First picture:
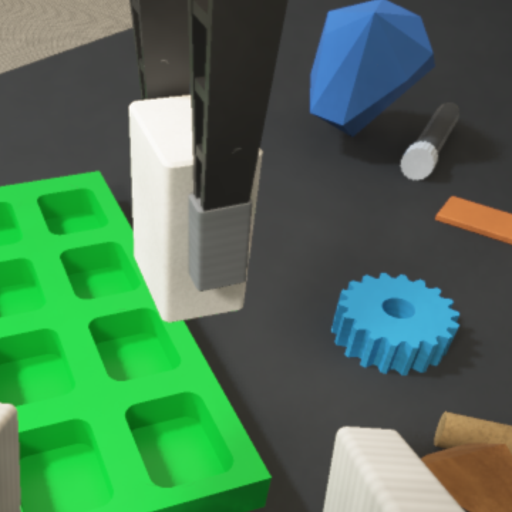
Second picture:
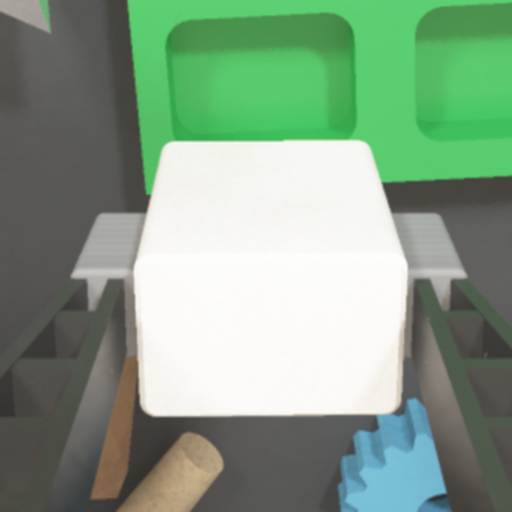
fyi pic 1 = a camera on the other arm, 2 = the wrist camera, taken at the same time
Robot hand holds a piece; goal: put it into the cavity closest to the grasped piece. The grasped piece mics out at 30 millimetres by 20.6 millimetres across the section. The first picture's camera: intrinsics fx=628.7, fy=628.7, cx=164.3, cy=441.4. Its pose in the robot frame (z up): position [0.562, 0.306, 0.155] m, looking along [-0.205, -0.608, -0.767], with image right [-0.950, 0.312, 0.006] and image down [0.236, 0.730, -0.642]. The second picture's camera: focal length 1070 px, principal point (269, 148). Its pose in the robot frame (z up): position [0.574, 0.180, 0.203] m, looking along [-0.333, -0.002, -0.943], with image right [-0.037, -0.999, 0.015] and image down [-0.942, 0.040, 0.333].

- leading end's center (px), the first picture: (186, 281)
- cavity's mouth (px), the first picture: (177, 436)
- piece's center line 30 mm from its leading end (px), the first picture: (191, 167)
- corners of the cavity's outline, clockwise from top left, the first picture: (120, 407), (197, 388), (239, 468), (155, 492)
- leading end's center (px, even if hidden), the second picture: (266, 206)
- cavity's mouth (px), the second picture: (262, 84)
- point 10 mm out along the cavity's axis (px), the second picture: (262, 99)
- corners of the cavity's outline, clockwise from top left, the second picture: (162, 21), (354, 10), (357, 146), (174, 155)
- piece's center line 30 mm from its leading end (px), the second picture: (269, 302)
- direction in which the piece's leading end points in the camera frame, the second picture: [-0.02, -0.33, 0.94]
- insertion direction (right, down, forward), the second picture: [-0.02, -0.33, 0.94]
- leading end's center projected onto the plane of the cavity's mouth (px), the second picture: (262, 89)
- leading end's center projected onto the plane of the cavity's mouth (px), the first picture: (180, 436)
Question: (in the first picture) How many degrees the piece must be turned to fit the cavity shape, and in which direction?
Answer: 3° counterclockwise
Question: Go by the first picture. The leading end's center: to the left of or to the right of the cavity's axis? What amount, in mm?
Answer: right, 1.0 mm
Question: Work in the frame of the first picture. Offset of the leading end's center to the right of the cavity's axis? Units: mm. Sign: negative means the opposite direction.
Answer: +1.0
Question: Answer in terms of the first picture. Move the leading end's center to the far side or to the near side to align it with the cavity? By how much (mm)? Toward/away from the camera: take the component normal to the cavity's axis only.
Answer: near side, 0.4 mm
